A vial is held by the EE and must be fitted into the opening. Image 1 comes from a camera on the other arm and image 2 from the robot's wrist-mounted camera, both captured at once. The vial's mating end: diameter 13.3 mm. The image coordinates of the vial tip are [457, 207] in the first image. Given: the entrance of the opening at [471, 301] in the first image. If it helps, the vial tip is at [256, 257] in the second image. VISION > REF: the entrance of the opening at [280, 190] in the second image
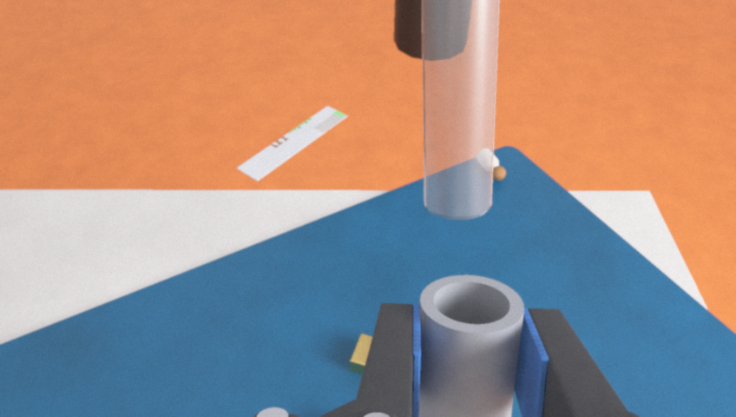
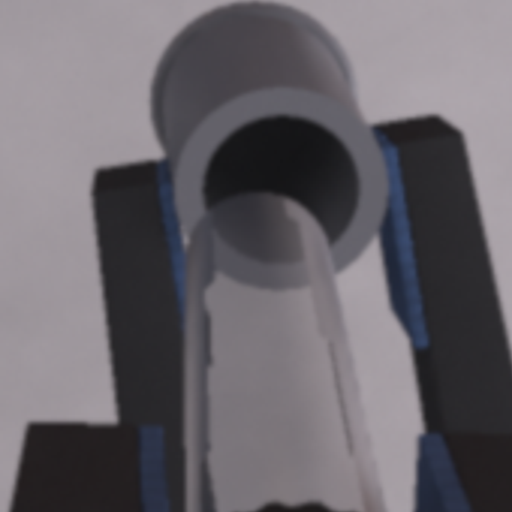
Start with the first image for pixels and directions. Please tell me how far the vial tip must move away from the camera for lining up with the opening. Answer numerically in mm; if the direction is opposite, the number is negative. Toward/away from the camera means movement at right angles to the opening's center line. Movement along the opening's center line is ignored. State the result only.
-0.4
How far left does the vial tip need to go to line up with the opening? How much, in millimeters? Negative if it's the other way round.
-4.2
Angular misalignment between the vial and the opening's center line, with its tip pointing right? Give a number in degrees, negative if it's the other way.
2
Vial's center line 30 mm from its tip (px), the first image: [459, 54]
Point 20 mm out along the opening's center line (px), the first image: [478, 217]
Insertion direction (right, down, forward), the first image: [0.01, 0.91, 0.42]
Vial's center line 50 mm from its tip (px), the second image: [282, 491]
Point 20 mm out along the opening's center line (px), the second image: [300, 252]
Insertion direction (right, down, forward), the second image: [0.07, -0.23, 0.97]
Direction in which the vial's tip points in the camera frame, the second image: [0.12, -0.23, 0.97]
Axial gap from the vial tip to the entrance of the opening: 21.8 mm
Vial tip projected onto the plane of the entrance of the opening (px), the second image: [240, 189]
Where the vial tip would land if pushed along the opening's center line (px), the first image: [451, 299]
